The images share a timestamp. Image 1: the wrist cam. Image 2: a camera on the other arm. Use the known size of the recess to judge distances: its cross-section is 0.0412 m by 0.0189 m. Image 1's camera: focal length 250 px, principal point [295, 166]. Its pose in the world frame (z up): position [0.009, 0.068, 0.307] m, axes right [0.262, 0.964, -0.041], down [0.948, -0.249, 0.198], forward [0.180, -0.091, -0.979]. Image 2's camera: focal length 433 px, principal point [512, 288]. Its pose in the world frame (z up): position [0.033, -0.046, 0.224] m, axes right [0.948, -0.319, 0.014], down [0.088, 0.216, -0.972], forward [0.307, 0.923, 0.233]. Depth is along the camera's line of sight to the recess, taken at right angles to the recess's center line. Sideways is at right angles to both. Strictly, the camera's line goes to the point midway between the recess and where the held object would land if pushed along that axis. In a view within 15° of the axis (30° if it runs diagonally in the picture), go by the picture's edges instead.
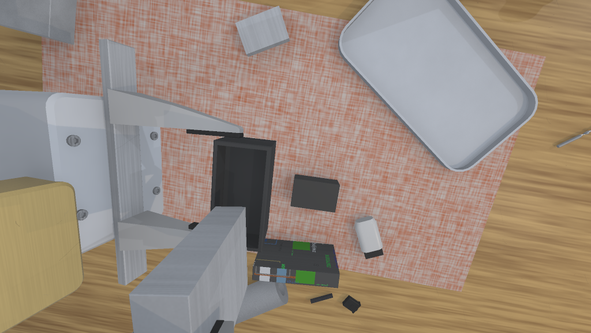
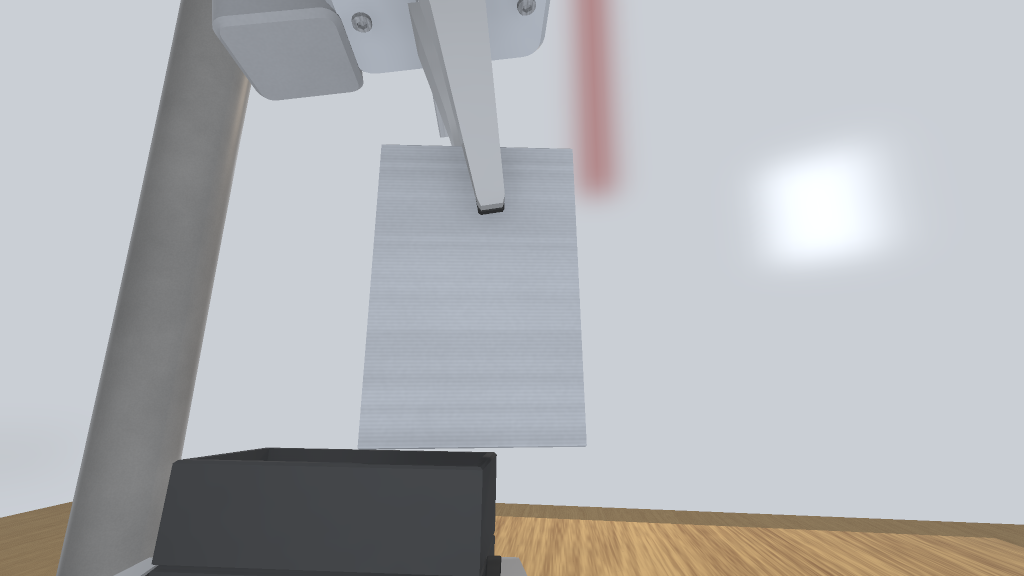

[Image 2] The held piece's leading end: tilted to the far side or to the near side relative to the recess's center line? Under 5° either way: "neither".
neither
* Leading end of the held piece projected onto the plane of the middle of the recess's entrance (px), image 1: [233, 244]
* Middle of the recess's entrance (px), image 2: [356, 455]
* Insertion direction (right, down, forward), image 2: [-0.01, 0.96, -0.27]
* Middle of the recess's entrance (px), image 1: [238, 199]

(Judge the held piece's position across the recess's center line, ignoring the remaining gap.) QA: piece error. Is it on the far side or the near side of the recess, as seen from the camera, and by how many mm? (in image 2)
Near side, 5.8 mm

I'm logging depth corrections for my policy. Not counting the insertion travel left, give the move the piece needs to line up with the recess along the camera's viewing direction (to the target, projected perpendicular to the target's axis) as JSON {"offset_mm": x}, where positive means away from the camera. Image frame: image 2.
{"offset_mm": 5.8}

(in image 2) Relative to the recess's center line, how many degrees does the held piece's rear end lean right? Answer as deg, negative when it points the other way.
-1

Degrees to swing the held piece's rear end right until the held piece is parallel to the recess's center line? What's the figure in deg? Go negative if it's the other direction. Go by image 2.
1
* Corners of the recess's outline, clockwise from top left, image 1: [217, 145], [266, 150], [258, 248], [212, 243]
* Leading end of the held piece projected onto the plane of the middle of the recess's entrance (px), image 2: [474, 458]
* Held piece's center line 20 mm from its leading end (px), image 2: [476, 322]
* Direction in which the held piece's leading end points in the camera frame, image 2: [0.01, 0.97, -0.25]
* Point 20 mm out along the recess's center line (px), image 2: [369, 335]
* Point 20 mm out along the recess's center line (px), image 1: [224, 219]
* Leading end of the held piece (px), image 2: [474, 444]

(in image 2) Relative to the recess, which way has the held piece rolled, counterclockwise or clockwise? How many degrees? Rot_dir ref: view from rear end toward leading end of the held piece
6° counterclockwise

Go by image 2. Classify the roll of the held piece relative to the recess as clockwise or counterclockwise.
Counterclockwise
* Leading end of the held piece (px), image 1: [232, 246]

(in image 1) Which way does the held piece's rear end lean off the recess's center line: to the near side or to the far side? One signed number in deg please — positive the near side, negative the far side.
1
